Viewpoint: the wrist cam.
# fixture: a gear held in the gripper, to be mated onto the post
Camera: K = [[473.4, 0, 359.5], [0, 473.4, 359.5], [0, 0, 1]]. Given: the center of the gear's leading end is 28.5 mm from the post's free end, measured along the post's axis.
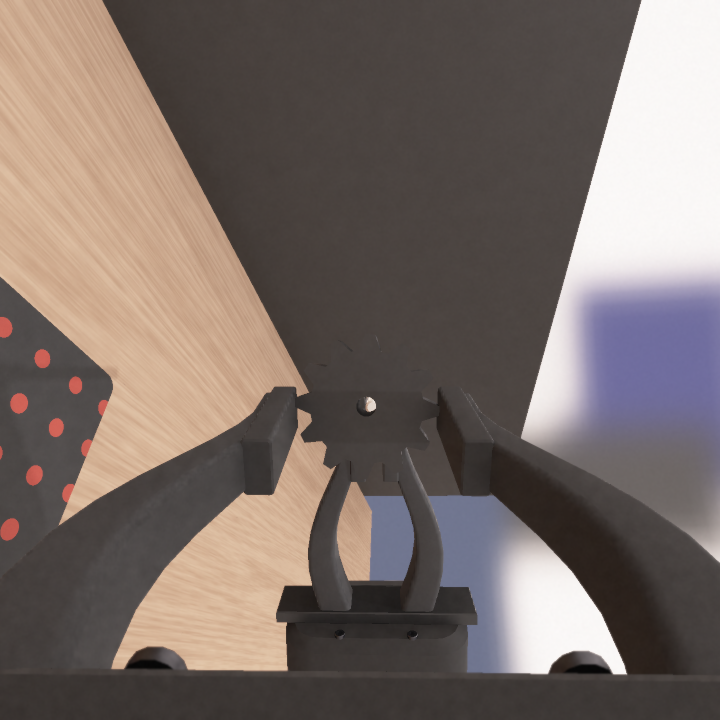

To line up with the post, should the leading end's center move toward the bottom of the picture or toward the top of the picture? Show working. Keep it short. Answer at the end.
Leading end at (368, 402), post at (372, 407)
Gap along the axis ≈ 28.5 mm
Pushed straight on, it lands at (370, 397)
Its miss has a component of 9.9 px toward the top of the picture
Scale that way ≈ 2.54 px/mm
Offset = 9.9 / 2.54 = 3.9 mm
So: down
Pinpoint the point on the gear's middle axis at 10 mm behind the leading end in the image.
(367, 405)
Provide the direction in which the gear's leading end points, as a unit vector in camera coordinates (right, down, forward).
[0.07, 0.00, 1.00]
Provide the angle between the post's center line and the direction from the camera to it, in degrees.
5
